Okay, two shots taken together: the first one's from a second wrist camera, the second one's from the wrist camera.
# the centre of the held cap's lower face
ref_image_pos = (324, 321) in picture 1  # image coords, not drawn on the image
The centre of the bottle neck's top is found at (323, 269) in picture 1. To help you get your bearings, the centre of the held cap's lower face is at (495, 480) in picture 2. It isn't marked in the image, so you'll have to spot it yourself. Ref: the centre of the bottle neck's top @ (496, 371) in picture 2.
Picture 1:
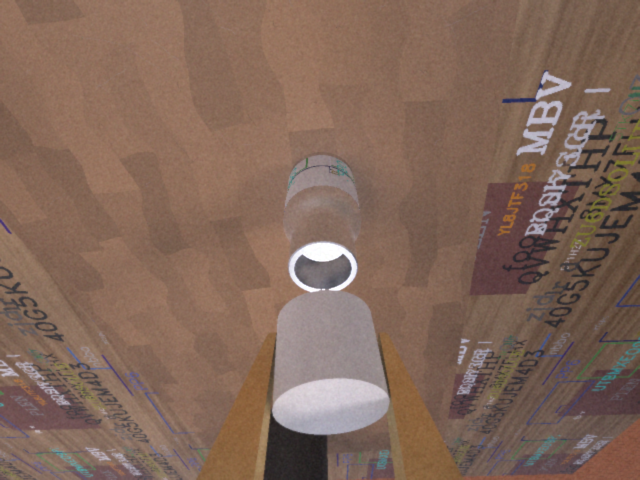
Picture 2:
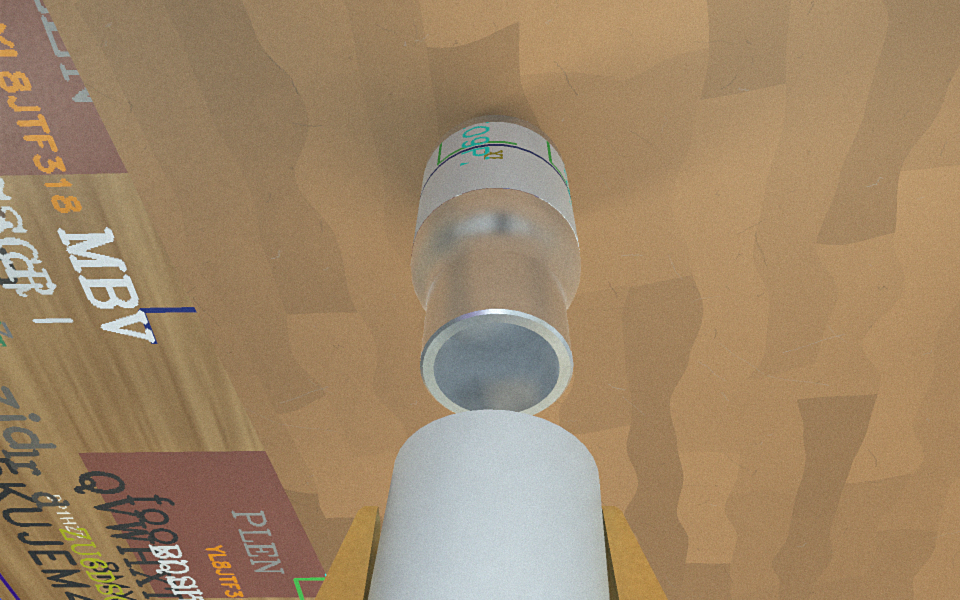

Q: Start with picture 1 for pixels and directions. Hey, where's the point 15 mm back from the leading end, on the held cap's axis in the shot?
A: (328, 364)
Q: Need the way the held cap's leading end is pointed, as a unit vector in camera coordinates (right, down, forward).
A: [-0.06, -0.62, 0.78]
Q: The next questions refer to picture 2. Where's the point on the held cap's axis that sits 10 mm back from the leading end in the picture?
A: (492, 540)
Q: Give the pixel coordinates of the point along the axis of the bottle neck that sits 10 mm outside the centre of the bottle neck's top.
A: (496, 414)
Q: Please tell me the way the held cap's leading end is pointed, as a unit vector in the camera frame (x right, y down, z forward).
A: [0.06, -0.60, 0.80]
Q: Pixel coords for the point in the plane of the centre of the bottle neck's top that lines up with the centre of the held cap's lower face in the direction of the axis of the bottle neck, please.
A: (495, 369)
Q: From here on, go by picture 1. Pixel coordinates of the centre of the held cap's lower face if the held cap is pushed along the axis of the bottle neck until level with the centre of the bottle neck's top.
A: (323, 270)
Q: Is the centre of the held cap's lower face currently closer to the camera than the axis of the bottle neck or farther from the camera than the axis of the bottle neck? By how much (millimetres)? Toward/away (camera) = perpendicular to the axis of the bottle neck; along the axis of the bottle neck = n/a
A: 0.4 mm farther
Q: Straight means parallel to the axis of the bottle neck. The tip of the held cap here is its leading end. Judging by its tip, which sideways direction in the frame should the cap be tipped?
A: Right
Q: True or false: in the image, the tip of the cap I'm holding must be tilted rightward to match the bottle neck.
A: True
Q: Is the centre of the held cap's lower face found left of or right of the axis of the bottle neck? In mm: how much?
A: 0.2 mm right
